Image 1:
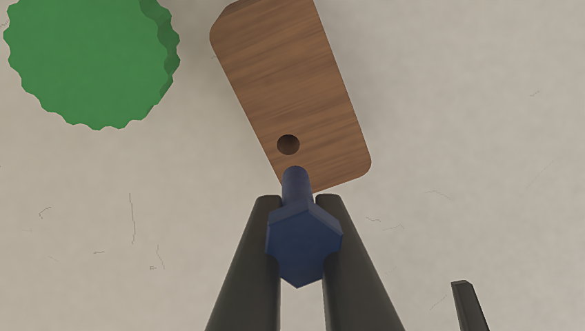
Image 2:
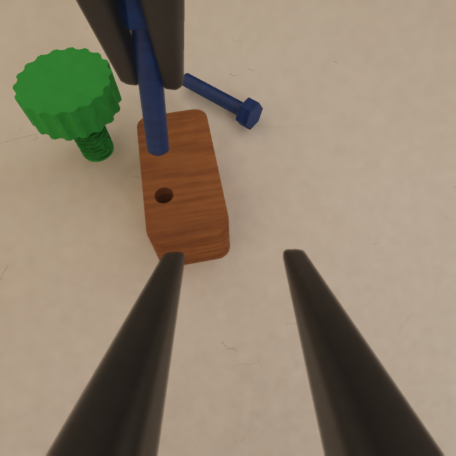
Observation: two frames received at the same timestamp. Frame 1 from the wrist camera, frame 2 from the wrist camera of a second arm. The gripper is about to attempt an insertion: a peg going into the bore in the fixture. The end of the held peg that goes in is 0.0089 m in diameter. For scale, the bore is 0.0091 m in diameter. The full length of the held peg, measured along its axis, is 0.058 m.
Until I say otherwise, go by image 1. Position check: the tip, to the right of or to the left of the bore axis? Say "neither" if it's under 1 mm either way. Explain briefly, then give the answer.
Tip at (295,177), bore at (288,144)
Gap along the axis ≈ 29.9 mm
Pushed straight in, it lands at (294,138)
Its miss has a component of 6.1 px to the right
Scale that way ≈ 2.56 px/mm
Offset = 6.1 / 2.56 = 2.4 mm
So: Right

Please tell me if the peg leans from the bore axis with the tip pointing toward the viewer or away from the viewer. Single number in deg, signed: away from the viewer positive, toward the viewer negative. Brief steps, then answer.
Tip at (295,177)
50 mm back along its center line: (301,236)
If it were straight, that would be at (298,287)
The difference has a component of 45.2 px toward the viewer
At about 3.38 px/mm, that's 45.2 / 3.38 = 13.4 mm
Its rear end leans asin(13.4 / 50) = 16° that way, so its tip points away from the viewer
So: 16

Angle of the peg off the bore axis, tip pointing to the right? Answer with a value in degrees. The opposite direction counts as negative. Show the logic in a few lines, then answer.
Tip at (295,177)
50 mm back along its center line: (301,236)
If it were straight, that would be at (298,287)
The difference has a component of 3.3 px to the right
At about 4.4 px/mm, that's 3.3 / 4.4 = 0.7 mm
Its rear end leans asin(0.7 / 50) = 1° that way, so its tip points to the left
So: -1

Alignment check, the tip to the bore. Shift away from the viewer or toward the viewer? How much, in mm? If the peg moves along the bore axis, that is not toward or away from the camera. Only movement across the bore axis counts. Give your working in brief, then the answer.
Image 1: tip at (295,177), bore at (288,144)
Image 2: tip at (158,151), bore at (163,195)
Let g be the gap along the axis, d the offset away from image 1's camera, and s the offset to the right in image 1
s ≈ 2.4 mm
In image 1 it looks 10.9 mm out along the axis: 0.44 g + 0.9 d - 0.01 s = 10.9
In image 2 it looks 17.9 mm out along the axis: 0.57 g - 0.71 d - 0.42 s = 17.9
Solving: g = 30.0 mm, d = -2.5 mm
So: Away, 2.5 mm
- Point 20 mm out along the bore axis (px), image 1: (288,170)
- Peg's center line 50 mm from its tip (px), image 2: (143,17)
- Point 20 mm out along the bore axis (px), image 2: (155,170)
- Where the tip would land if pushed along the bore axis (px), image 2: (170,191)
